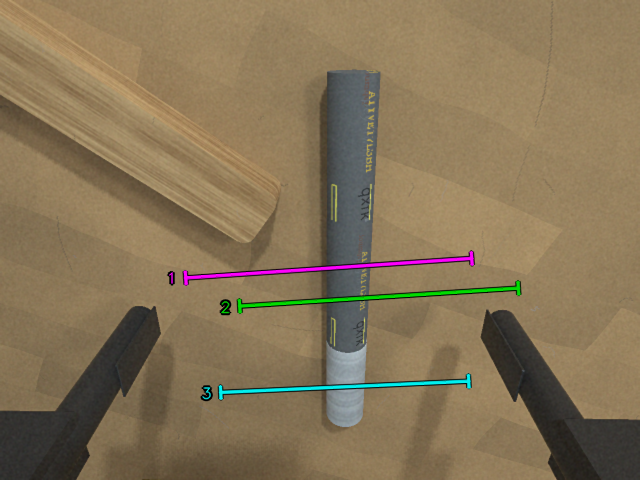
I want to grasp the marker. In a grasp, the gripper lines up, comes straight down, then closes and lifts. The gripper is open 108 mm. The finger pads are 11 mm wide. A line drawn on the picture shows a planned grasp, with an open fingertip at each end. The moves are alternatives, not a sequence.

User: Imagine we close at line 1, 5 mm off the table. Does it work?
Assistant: Yes.

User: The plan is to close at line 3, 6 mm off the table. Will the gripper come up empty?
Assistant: No
